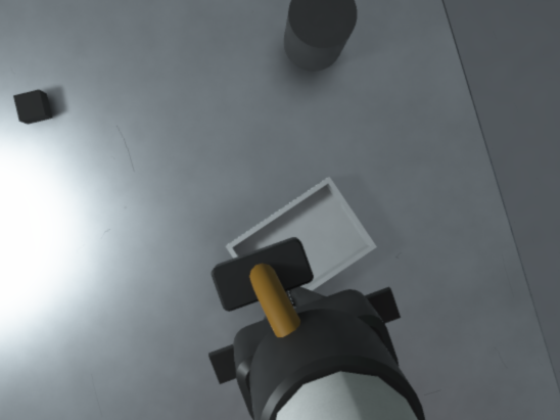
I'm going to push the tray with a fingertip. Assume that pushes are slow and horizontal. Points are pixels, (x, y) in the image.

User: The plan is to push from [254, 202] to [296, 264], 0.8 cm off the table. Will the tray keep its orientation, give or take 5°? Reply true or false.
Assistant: false
